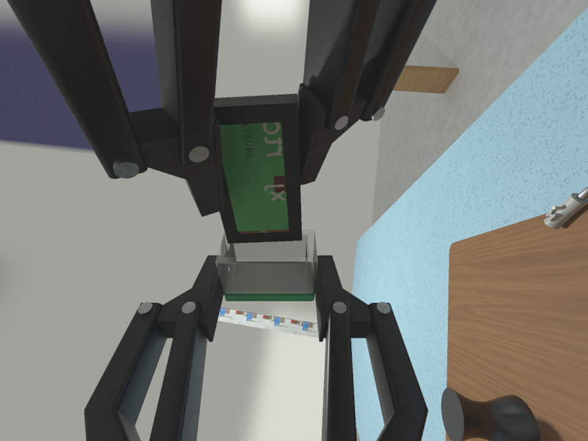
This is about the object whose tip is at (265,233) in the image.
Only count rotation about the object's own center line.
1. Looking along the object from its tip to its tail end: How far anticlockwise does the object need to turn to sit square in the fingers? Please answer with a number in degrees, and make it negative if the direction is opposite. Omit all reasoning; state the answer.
-30.6

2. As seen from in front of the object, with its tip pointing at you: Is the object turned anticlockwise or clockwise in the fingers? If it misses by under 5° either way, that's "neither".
Anticlockwise

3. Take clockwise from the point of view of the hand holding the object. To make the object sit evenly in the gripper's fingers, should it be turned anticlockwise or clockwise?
Anticlockwise

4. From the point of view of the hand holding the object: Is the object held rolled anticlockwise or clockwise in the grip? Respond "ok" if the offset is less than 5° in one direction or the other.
Clockwise
